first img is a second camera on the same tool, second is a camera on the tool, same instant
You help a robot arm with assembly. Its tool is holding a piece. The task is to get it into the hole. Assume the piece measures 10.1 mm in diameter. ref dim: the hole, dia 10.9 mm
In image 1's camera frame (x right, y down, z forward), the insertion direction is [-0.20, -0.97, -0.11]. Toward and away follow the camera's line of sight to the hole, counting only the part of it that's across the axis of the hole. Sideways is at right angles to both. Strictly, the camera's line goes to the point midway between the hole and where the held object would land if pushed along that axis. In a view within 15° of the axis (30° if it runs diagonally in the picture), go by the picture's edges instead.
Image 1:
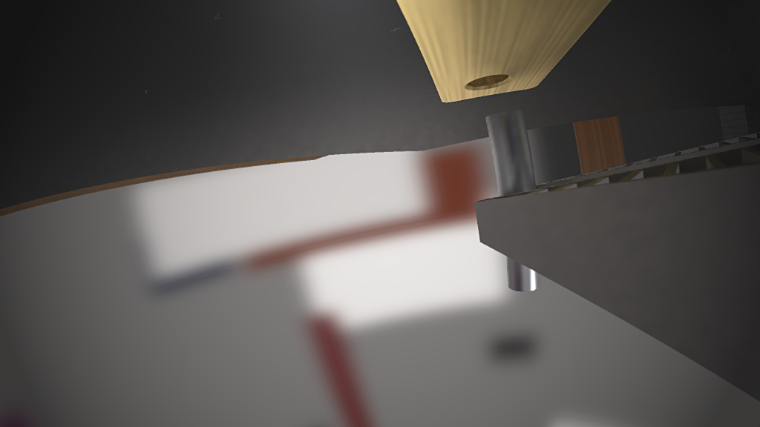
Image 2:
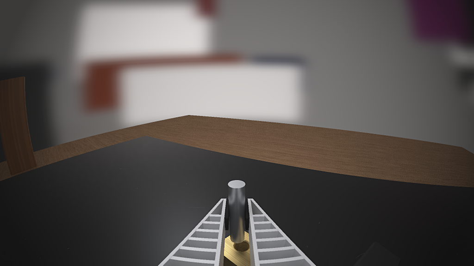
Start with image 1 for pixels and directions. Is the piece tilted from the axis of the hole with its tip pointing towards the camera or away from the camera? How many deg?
1° towards
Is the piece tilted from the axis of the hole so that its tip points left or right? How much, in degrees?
1° right
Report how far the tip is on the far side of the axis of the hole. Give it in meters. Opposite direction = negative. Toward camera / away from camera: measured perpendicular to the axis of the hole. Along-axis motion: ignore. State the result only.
0.003
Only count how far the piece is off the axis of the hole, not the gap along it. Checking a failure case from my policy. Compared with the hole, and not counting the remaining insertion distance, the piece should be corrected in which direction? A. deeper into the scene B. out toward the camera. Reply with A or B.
B
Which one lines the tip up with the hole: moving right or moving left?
left
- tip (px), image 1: [504, 114]
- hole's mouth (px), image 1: [488, 82]
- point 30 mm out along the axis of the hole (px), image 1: [512, 201]
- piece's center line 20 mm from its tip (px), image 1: [517, 192]
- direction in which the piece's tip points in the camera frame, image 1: [-0.19, -0.97, -0.14]
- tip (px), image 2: [237, 238]
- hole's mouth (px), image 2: [241, 245]
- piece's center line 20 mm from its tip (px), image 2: [237, 217]
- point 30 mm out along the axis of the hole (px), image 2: [242, 216]
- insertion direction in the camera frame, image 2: [0.00, 0.97, 0.24]
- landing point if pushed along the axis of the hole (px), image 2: [237, 245]
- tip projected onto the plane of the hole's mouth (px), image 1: [496, 83]
